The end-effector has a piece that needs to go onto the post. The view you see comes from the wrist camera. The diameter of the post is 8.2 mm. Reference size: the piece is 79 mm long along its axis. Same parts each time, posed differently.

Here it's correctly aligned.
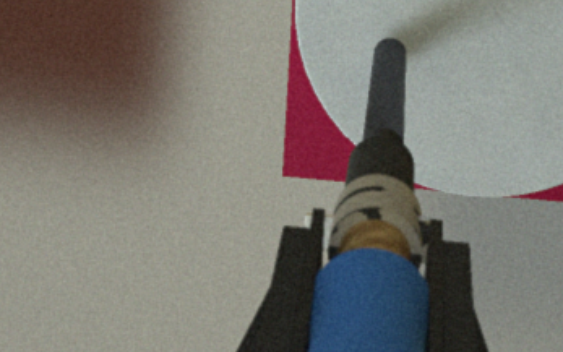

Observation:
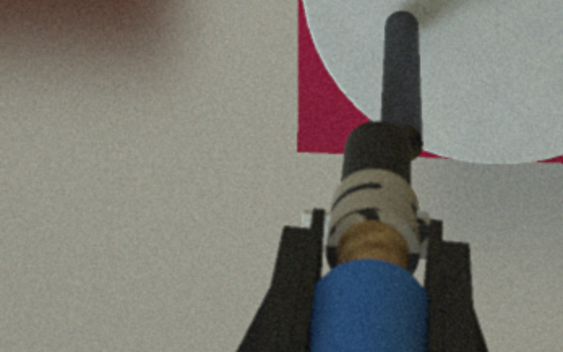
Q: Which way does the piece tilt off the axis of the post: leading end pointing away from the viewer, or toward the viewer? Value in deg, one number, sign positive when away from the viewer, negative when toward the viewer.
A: 0
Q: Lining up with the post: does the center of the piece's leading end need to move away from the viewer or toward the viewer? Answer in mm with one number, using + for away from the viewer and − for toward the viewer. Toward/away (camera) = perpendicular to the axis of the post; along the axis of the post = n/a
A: 0
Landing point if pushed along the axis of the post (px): [377, 147]

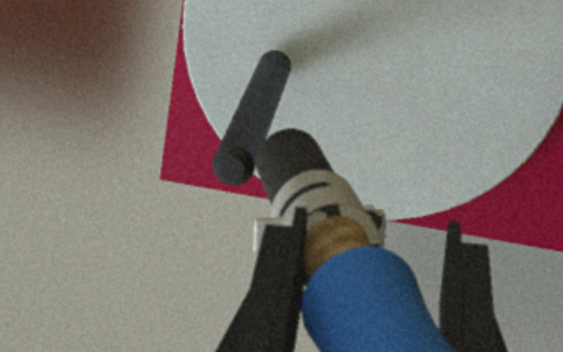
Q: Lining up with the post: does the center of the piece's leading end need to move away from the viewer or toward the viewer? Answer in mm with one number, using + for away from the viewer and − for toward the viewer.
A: +7
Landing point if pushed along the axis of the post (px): [289, 154]
